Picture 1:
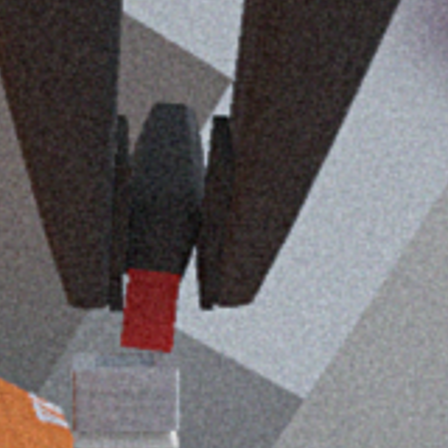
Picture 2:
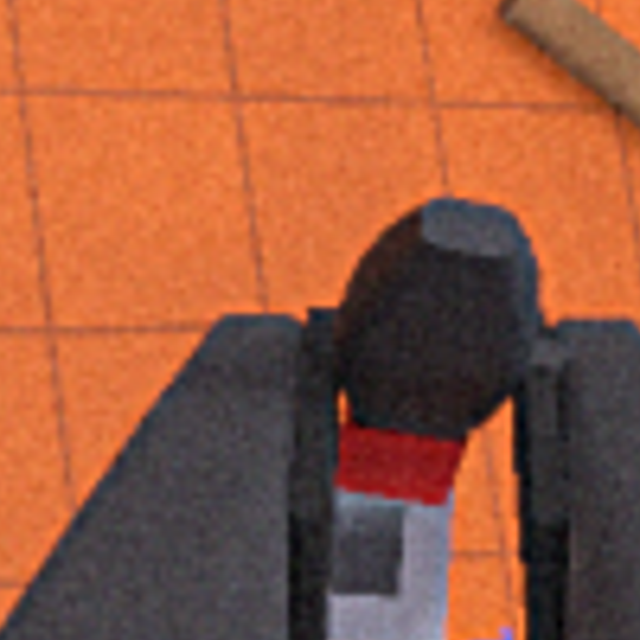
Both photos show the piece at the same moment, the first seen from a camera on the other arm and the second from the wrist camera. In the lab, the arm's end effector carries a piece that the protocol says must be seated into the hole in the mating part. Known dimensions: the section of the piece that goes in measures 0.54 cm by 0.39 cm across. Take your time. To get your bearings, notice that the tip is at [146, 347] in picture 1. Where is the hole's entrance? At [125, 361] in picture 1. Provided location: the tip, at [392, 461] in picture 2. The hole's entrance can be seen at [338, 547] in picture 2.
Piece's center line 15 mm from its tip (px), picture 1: [163, 203]
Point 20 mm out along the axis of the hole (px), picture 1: [124, 161]
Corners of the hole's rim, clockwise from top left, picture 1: [95, 357], [154, 356], [155, 365], [95, 366]
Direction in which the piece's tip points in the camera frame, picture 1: [-0.11, 0.96, 0.24]
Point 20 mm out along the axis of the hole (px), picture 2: [332, 404]
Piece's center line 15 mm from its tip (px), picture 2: [435, 332]
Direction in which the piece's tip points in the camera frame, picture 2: [-0.12, 0.43, 0.89]
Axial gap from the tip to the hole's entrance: 1 mm
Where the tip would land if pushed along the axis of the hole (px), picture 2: [392, 465]
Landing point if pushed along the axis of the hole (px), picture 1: [146, 353]

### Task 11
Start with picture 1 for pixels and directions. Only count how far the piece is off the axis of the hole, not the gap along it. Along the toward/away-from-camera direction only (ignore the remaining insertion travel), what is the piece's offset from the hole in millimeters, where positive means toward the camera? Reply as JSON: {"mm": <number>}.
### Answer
{"mm": -4}

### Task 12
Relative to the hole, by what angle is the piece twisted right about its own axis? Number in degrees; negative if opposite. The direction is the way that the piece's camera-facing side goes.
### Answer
-4

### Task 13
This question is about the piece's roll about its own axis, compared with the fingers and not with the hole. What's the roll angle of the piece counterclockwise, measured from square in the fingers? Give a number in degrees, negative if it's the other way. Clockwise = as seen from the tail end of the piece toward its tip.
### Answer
-7

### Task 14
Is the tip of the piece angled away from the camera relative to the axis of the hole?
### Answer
No

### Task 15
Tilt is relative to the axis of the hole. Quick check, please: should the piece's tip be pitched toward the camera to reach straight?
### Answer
No

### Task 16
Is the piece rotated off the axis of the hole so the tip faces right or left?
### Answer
Left

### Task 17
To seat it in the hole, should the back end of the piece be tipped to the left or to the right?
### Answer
left

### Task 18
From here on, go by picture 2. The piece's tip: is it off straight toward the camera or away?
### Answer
Toward, by 3°.

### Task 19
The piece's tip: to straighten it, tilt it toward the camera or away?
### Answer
Away, by 3°.
